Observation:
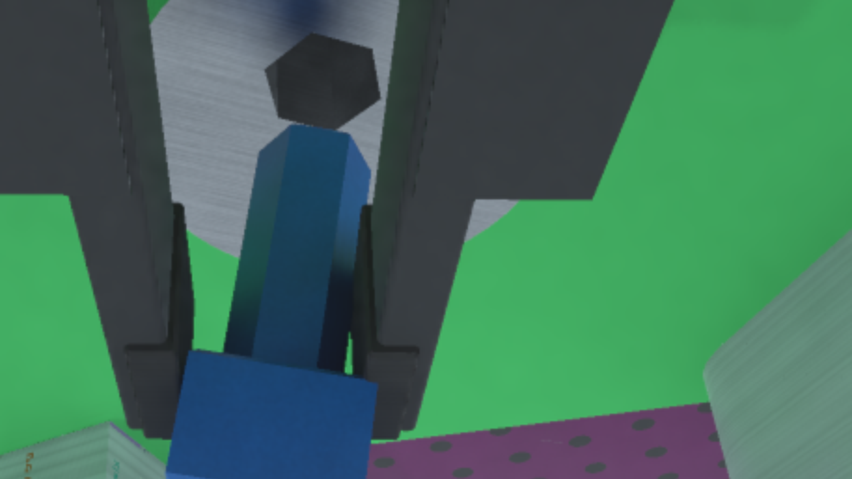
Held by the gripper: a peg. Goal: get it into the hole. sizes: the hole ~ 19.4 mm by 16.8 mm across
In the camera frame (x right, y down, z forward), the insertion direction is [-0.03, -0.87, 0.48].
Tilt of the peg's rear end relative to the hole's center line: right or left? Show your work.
Leading end at (316, 156)
50 mm back along its center line: (267, 462)
If it were straight, that would be at (330, 441)
The difference has a component of 65.0 px left
At about 7.69 px/mm, that's 65.0 / 7.69 = 8.5 mm
Its rear end leans asin(8.5 / 50) = 10° that way, so its leading end points right
Answer: Left

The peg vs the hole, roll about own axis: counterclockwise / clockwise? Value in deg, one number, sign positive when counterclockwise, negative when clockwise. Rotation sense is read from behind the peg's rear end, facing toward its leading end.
+12

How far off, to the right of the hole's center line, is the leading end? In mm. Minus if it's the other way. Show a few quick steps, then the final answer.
Leading end at (316, 156), hole at (323, 84)
Gap along the axis ≈ 14.5 mm
Pushed straight in, it lands at (312, 89)
Its miss has a component of 11.1 px left
Scale that way ≈ 6.39 px/mm
Offset = 11.1 / 6.39 = 1.7 mm
Answer: -1.7

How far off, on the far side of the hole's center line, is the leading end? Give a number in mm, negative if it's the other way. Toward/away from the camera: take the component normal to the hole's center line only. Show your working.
Leading end at (316, 156), hole at (323, 84)
Gap along the axis ≈ 14.5 mm
Pushed straight in, it lands at (312, 89)
Its miss has a component of 4.3 px to the far side
Scale that way ≈ 5.21 px/mm
Offset = 4.3 / 5.21 = 0.8 mm
Answer: +0.8

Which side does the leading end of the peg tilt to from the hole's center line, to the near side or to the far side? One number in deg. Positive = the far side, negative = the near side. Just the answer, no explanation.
-7

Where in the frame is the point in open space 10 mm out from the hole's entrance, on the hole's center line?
(326, 130)

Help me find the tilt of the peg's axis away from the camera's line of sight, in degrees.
52 degrees

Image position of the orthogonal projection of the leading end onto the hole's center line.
(327, 151)

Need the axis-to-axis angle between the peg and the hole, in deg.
12 degrees
